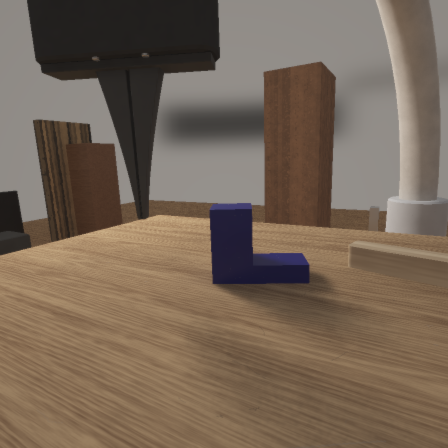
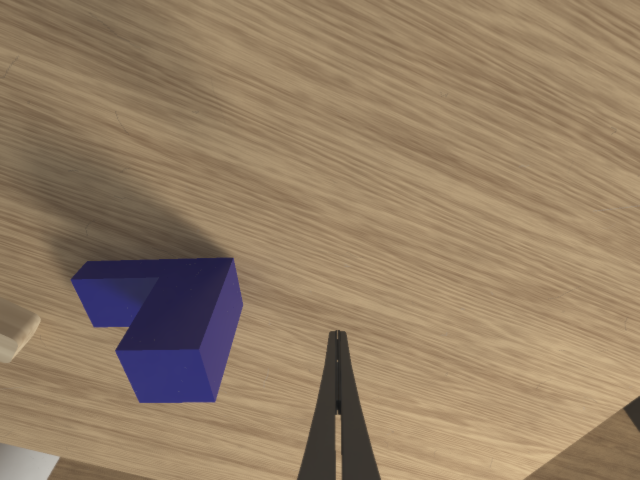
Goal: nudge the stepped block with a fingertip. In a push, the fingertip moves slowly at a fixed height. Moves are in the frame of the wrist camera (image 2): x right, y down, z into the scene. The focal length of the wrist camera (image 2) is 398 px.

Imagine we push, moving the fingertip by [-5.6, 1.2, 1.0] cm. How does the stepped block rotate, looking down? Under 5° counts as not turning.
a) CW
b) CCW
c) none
c

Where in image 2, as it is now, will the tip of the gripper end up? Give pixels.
[199, 361]

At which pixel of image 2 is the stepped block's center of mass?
[174, 315]

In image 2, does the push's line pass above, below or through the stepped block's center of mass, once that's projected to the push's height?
Through it

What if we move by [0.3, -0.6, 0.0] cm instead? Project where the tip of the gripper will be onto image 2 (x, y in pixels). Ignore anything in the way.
[346, 322]

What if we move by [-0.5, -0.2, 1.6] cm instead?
[323, 323]

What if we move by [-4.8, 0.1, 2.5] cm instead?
[227, 324]

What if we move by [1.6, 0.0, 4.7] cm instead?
[366, 313]
